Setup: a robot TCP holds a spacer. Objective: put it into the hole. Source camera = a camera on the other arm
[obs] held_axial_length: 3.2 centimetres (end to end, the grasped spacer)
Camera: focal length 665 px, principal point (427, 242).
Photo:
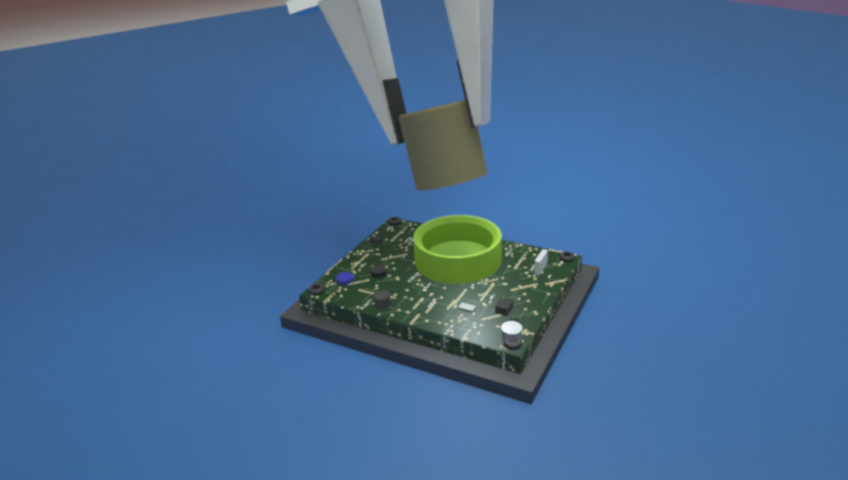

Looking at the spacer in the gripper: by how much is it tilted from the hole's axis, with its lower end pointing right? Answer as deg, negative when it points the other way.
11
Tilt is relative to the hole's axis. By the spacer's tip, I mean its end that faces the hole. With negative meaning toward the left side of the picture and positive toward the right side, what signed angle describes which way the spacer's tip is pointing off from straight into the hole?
+11°
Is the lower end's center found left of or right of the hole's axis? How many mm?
1.5 mm left
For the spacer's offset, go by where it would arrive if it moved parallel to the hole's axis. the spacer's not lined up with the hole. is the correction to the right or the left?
to the right
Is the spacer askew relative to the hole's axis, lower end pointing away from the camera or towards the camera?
towards
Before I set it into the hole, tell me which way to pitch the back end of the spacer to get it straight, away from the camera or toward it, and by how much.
Toward the camera by 18°
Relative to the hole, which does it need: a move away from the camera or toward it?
toward
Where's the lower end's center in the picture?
(451, 181)
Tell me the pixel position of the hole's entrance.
(457, 235)
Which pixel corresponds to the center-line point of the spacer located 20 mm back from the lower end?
(441, 134)
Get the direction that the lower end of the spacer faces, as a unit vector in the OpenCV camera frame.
[0.23, 0.95, 0.20]
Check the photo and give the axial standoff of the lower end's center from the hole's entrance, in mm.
24.7
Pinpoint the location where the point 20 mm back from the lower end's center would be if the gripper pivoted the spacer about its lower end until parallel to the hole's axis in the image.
(450, 136)
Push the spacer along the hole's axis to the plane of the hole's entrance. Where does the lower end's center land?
(453, 231)
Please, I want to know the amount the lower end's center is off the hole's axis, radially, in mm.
3.6
